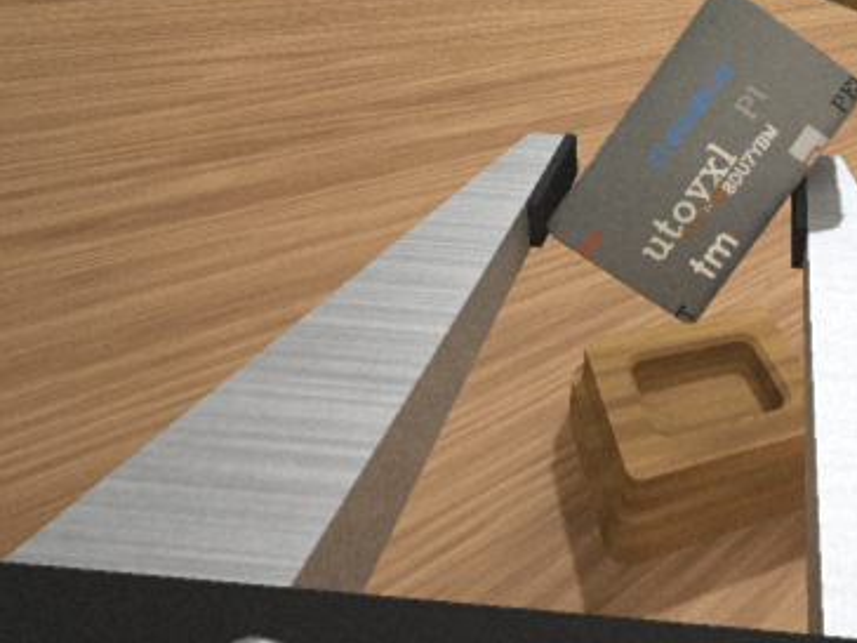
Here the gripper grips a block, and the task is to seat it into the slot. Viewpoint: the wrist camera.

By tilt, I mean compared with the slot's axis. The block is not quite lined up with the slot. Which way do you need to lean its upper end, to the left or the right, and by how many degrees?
To the left, 27°
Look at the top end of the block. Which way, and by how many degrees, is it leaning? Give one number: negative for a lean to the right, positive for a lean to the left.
-27°
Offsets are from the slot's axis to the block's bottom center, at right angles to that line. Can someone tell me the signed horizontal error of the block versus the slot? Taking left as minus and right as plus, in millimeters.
-18 mm
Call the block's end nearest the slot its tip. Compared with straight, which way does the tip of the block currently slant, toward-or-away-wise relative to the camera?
Toward the camera
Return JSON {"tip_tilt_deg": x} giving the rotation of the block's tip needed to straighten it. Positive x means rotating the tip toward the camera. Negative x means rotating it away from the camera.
{"tip_tilt_deg": -16}
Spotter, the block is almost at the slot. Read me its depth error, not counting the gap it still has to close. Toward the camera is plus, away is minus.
+17 mm
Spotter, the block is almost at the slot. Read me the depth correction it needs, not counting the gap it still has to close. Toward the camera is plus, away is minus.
-17 mm
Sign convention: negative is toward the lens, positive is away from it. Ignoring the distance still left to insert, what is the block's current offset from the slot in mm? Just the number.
-17
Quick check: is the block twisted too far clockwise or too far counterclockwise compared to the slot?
clockwise
